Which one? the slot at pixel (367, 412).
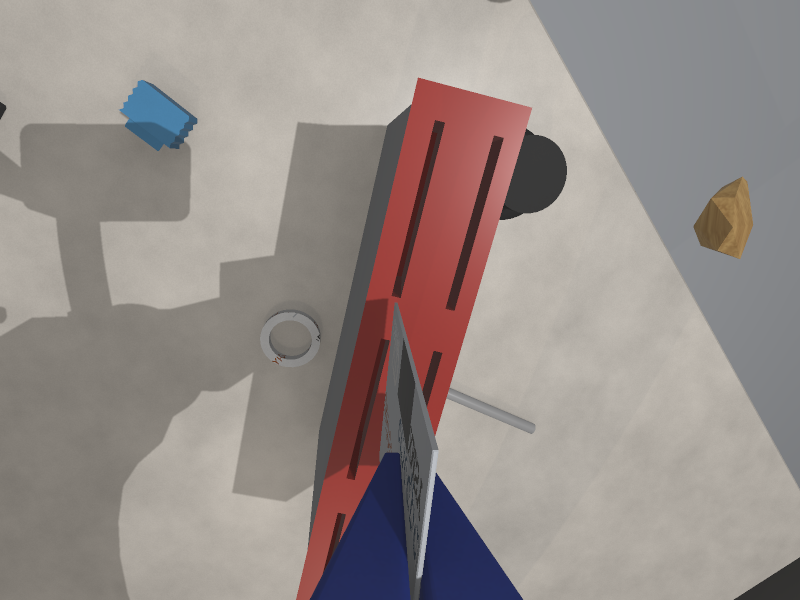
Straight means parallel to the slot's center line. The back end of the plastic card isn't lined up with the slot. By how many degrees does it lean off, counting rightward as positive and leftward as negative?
+4.6°
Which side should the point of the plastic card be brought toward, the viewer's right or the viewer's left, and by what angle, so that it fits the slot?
The viewer's right, 4.6°
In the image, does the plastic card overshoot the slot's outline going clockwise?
No.
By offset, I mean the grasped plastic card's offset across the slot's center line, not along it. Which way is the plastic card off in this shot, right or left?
It's off to the right.
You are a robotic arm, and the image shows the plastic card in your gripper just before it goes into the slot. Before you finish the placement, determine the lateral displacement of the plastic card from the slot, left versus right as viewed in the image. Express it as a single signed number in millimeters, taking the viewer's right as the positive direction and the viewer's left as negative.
+6 mm
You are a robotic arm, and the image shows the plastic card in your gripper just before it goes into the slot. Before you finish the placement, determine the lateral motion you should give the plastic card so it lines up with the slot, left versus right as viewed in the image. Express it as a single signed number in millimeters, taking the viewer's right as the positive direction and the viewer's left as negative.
-6 mm
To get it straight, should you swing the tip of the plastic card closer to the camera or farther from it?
closer
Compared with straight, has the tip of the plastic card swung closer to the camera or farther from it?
farther
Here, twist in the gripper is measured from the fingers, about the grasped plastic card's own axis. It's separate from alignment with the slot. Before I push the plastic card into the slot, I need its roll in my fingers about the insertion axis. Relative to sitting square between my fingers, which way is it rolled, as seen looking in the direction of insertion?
Clockwise
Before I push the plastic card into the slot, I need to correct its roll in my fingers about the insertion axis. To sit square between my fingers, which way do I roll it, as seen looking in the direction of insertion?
Counterclockwise
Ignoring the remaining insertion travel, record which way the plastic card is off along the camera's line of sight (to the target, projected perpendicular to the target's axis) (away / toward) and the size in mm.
Toward, 16 mm
